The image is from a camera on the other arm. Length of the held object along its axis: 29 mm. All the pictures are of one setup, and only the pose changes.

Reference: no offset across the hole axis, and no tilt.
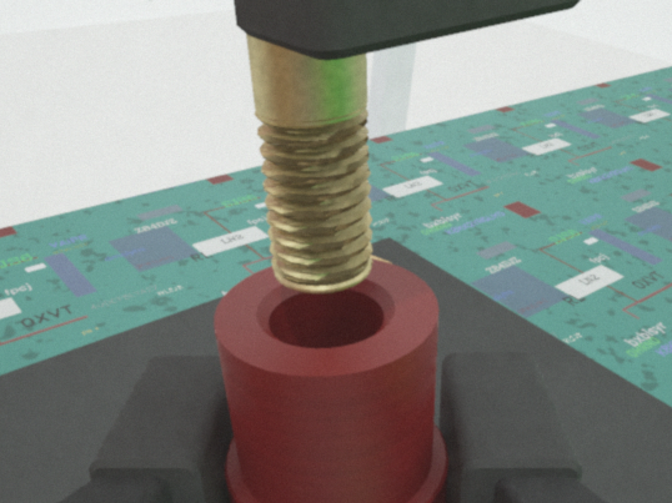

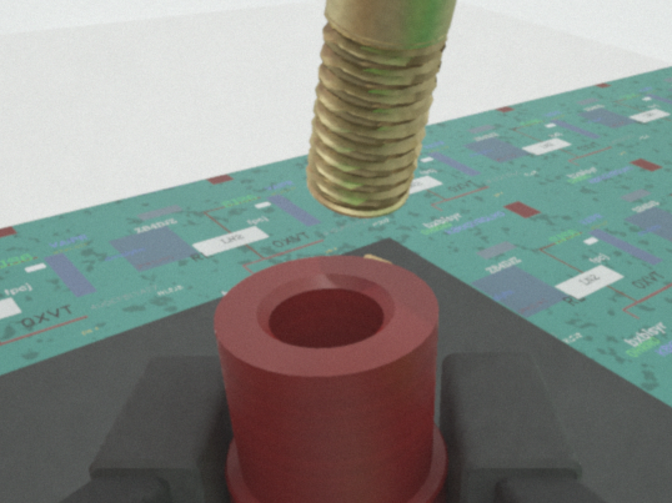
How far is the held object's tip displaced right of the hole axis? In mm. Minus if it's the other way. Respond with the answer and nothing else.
3
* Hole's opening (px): (325, 308)
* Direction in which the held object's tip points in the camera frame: [-0.11, 0.63, 0.77]

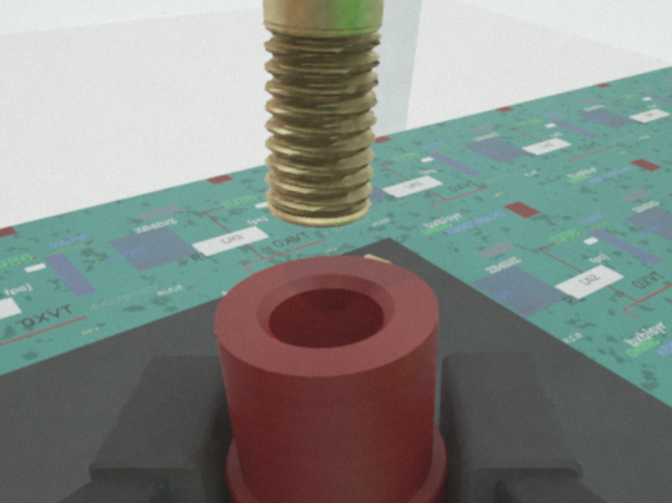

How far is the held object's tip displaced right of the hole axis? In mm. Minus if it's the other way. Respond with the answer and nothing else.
0
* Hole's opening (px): (325, 308)
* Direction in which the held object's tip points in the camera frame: [-0.02, 0.83, 0.56]

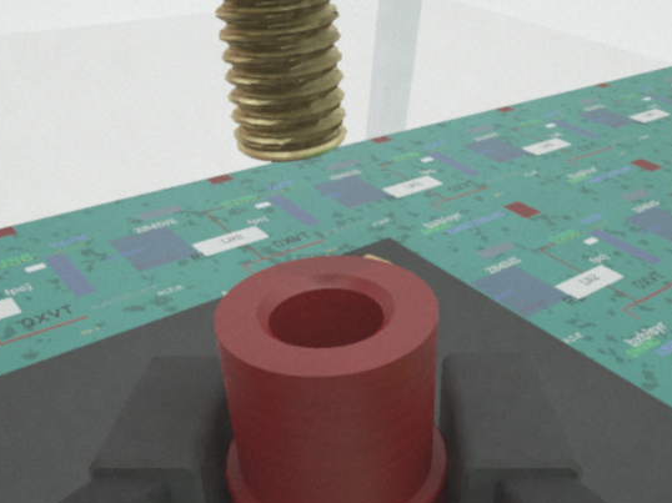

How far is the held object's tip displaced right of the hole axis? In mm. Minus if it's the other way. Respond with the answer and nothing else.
-2
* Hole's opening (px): (325, 308)
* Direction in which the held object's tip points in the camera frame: [0.08, 0.79, 0.61]

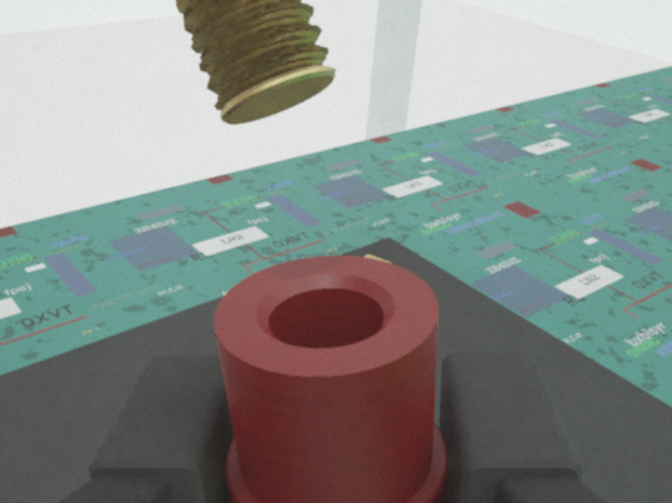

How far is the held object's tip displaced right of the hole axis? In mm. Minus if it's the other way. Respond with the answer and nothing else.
-2
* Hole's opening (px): (325, 308)
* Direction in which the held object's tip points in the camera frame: [0.36, 0.92, 0.16]

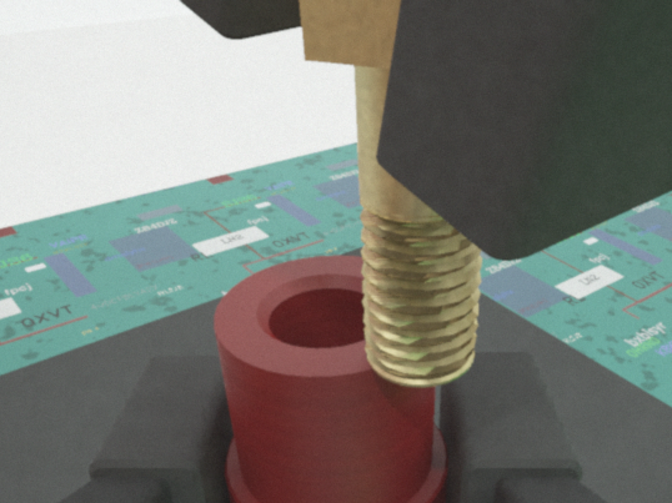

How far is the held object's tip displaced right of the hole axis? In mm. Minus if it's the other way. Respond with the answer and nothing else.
7
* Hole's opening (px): (325, 308)
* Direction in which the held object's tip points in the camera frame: [0.07, 0.79, 0.60]

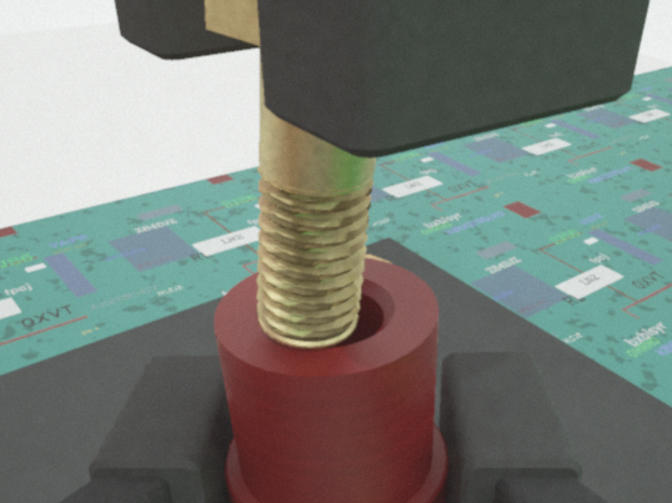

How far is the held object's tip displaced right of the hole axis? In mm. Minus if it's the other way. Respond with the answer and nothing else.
-2
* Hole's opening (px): (325, 308)
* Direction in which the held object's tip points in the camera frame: [-0.06, 0.76, 0.64]

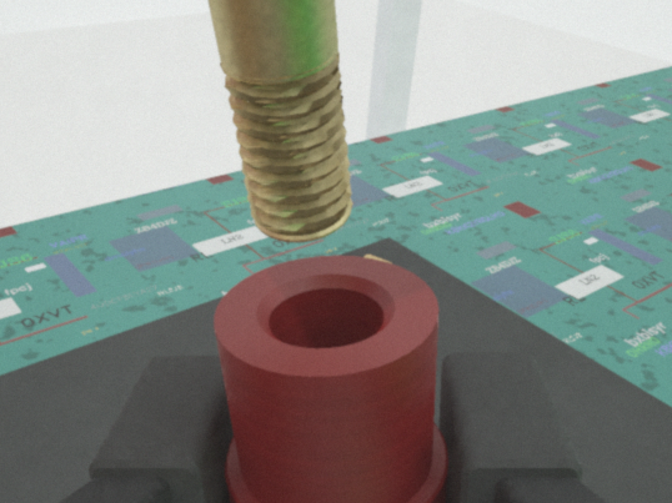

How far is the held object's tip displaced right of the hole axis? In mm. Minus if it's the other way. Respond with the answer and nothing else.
-1
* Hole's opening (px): (325, 308)
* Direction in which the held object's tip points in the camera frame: [0.10, 0.66, 0.74]
